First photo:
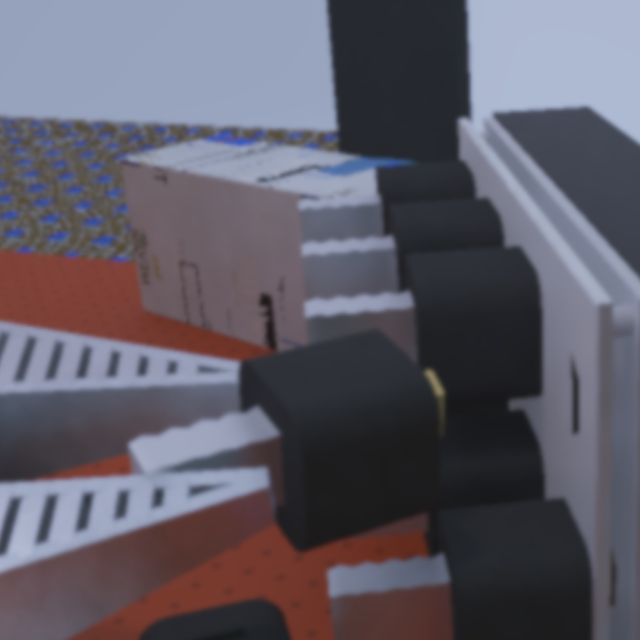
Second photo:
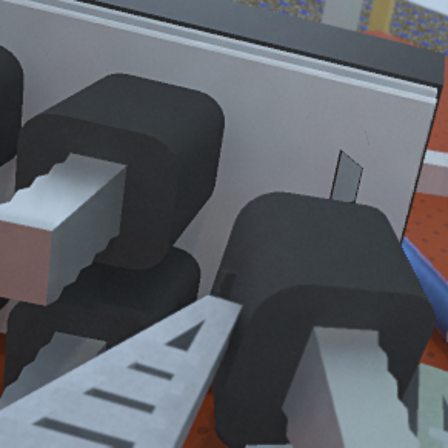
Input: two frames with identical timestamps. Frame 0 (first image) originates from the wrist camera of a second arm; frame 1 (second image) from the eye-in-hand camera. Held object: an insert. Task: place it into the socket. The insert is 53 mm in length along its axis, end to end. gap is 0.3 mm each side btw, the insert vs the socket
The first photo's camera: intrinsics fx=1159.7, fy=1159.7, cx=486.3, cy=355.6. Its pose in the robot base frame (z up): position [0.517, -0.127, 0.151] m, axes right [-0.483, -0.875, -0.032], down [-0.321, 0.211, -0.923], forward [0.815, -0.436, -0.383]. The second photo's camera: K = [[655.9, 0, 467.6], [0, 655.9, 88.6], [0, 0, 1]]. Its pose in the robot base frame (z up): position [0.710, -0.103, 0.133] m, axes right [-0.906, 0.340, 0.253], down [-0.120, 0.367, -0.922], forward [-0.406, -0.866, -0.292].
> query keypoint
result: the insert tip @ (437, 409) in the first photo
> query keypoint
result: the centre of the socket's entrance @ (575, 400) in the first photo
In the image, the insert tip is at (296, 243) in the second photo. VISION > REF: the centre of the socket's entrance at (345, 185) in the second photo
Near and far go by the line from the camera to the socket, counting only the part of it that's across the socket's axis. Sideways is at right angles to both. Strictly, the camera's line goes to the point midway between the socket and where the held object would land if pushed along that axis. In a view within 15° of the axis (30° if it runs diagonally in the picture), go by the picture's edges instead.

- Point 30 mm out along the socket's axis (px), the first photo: (406, 417)
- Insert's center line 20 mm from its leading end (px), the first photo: (334, 438)
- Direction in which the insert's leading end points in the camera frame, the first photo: [0.85, -0.22, 0.47]
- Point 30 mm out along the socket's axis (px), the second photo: (318, 261)
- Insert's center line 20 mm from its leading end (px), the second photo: (315, 315)
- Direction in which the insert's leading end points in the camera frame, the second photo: [-0.38, -0.37, 0.85]
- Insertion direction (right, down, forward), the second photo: [-0.02, -0.31, 0.95]
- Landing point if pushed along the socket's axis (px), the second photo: (321, 185)
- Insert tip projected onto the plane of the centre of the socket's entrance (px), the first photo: (569, 396)
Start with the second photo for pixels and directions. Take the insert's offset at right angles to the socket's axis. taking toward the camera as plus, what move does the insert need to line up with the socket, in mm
+2.1 mm
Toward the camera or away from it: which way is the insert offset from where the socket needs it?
Away
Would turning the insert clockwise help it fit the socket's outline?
No.
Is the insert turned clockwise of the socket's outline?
Yes.
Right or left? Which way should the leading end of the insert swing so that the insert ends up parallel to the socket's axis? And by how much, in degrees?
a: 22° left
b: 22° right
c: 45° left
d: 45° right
b
